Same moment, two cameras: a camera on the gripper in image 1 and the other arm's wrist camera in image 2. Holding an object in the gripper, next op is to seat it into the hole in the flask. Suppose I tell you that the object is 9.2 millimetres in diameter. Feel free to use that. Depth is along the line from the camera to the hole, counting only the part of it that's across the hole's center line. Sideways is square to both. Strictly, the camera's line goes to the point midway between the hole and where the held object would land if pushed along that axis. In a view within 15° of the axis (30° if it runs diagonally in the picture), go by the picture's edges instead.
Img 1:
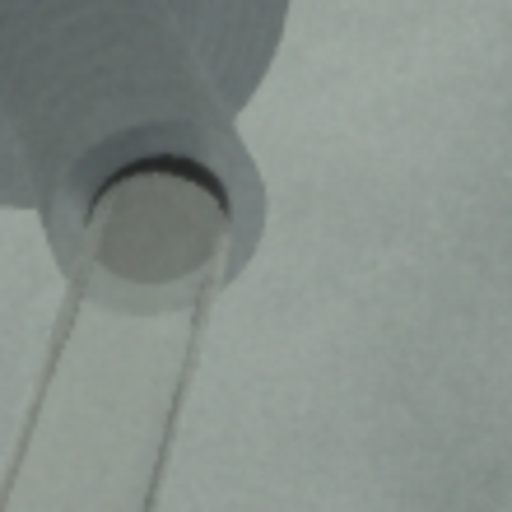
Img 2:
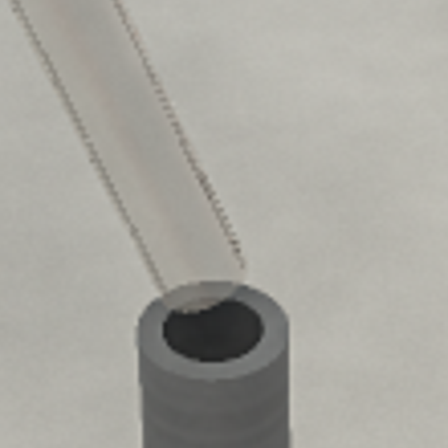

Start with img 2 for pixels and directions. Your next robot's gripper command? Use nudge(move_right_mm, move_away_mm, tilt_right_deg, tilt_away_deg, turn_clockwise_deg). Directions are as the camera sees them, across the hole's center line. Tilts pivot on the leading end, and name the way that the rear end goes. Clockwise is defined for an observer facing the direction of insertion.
nudge(0.7, -1.6, 20, -3, 0)
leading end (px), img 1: [159, 235]
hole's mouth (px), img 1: [158, 220]
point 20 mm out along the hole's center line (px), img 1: [227, 375]
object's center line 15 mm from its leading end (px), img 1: [122, 356]
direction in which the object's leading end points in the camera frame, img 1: [0.24, -0.50, 0.83]
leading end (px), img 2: [204, 280]
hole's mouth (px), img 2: [213, 329]
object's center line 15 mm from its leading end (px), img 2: [144, 159]
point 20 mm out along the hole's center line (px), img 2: [208, 162]
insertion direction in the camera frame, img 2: [0.00, 0.71, 0.70]
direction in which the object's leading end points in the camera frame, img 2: [0.35, 0.69, 0.63]
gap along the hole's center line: 4.8 mm
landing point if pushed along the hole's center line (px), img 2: [206, 318]
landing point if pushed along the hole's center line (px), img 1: [144, 201]
